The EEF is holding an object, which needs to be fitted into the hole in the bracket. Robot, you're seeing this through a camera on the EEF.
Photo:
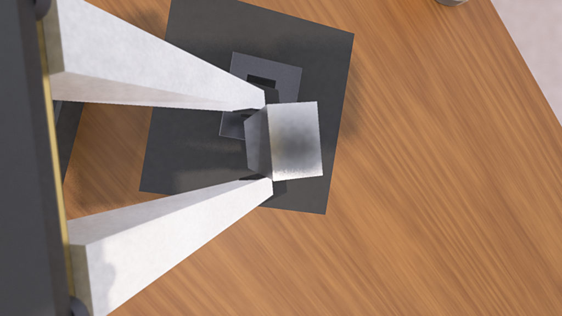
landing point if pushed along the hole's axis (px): (256, 144)
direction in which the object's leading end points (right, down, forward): [-0.22, -0.03, 0.97]
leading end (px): (261, 143)
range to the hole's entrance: 15.5 cm
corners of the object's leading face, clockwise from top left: (243, 121), (275, 119), (279, 165), (248, 168)
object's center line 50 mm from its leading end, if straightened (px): (294, 140)

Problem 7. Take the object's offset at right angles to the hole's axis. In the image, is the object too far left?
Yes

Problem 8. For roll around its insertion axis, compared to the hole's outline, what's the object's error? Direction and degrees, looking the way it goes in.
Counterclockwise 15°

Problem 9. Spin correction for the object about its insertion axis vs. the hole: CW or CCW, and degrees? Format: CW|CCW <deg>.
CW 15
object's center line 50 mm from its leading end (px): (290, 141)

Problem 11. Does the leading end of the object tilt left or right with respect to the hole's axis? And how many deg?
right, 1°
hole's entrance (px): (258, 98)

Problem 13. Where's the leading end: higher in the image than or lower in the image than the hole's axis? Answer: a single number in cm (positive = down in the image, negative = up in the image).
2.18

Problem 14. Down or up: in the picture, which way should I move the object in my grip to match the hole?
up
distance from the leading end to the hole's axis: 2.19 cm
